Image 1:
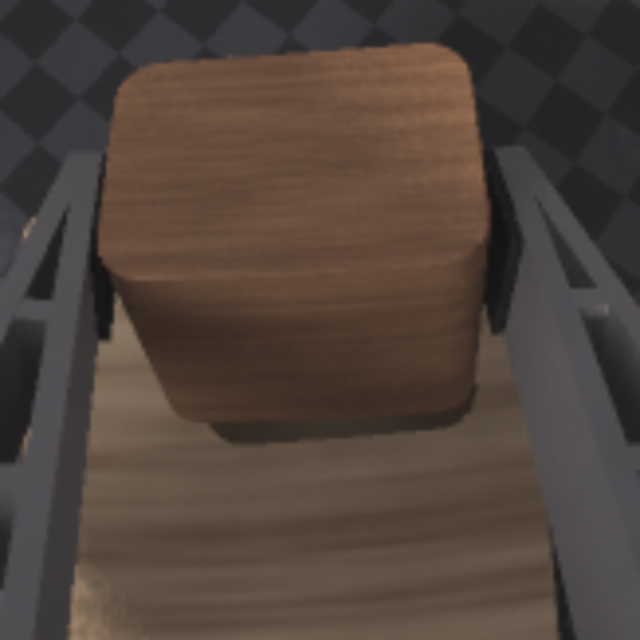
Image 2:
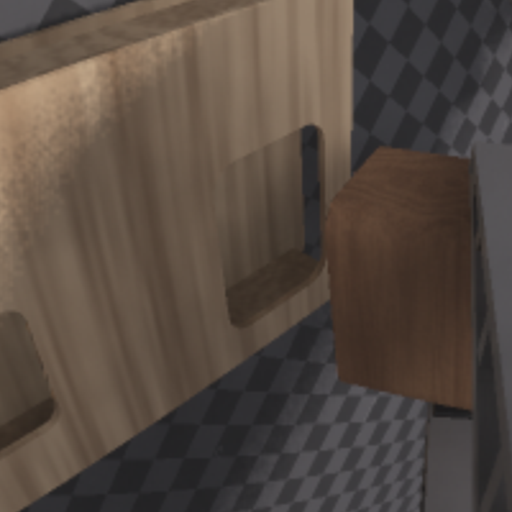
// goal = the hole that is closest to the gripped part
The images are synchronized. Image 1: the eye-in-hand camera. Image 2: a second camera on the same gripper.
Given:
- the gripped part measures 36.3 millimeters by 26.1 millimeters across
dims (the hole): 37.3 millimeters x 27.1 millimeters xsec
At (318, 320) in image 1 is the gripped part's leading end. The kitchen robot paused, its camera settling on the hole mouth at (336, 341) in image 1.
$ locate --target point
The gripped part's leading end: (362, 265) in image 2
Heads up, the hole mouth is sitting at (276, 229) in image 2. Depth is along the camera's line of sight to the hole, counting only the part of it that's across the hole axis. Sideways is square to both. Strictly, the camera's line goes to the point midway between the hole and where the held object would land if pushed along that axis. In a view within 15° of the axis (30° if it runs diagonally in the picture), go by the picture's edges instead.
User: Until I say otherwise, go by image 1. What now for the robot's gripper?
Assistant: Tilt the gripped part's back end 5° to the right and 18° toward the bottom of the picture, pivoting on its leading end. Turn it 3° anticlockwise, as seen from its back end. Move the gripped part 3.0 mm to the right. Then guide it straight in.
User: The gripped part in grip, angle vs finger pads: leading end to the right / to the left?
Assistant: Right
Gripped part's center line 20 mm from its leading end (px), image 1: (304, 235)
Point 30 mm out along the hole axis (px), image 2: (404, 301)
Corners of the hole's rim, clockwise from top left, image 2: (210, 172), (324, 116), (327, 272), (232, 337)
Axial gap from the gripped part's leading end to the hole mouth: 21.0 mm
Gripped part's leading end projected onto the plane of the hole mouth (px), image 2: (275, 216)
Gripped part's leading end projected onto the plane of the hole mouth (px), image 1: (315, 344)
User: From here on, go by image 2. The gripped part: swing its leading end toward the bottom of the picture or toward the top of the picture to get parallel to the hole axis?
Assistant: Up
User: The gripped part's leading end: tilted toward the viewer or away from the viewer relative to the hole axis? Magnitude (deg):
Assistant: 10° toward
